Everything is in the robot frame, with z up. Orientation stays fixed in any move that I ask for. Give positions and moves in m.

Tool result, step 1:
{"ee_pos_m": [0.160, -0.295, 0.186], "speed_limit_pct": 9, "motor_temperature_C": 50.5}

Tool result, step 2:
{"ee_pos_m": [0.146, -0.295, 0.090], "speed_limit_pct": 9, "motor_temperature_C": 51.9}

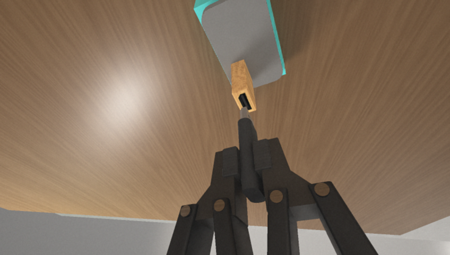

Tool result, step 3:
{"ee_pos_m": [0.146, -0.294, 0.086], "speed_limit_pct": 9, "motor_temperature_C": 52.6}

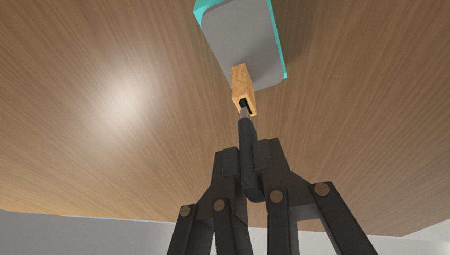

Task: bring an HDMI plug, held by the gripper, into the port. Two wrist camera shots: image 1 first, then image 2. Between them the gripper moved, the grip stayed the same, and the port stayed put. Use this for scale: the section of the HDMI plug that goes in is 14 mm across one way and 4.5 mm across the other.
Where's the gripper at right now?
[0.146, -0.294, 0.086]
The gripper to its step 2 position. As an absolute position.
[0.146, -0.295, 0.090]
